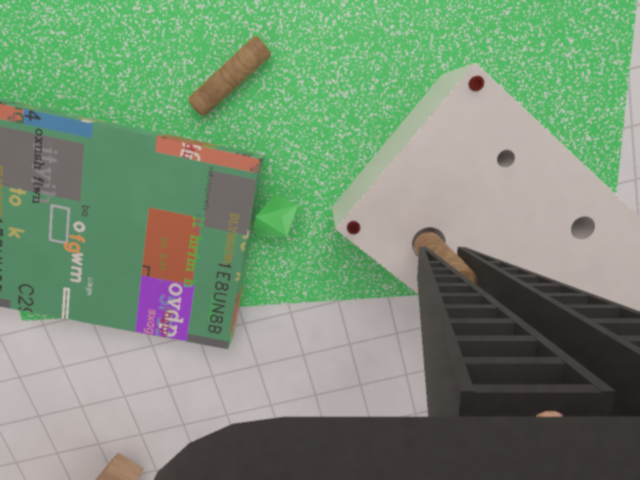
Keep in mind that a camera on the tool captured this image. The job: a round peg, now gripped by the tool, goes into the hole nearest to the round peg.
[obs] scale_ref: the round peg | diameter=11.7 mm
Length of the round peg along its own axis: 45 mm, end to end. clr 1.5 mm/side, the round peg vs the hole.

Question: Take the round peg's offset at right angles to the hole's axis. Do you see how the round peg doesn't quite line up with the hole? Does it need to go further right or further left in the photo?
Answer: It needs to go further right.
